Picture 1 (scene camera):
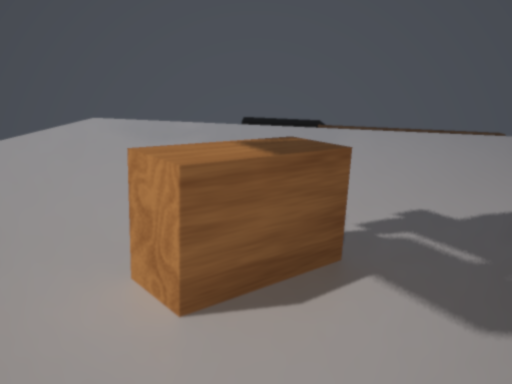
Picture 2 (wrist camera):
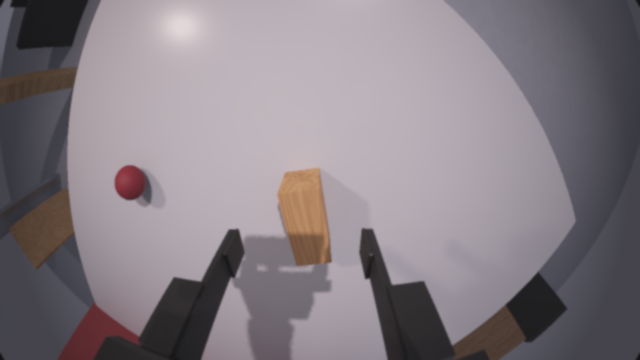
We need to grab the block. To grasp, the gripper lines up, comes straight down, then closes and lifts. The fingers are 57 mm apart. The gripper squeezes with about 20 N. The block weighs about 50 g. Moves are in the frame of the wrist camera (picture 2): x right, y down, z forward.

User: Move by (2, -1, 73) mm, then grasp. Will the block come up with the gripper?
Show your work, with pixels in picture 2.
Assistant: Open fingertips: (275, 215) and (347, 215)
Their height above the table: 27 mm
Way in: clear.
The fingers overlap it by 15 mm from their tips.
Width at the pads: 30 mm
Once gripped, the pads press on it about 5° from head-on.
Weight: about 50 g
Center of mass: (307, 217), 5 mm horizontally from the middle of where it's gripped
The pads can hold that.
Answer: Yes.

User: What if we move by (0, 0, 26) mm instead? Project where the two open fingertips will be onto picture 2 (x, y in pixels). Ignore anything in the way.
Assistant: (256, 229) and (352, 229)

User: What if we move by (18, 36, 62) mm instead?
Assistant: (294, 265) and (367, 263)
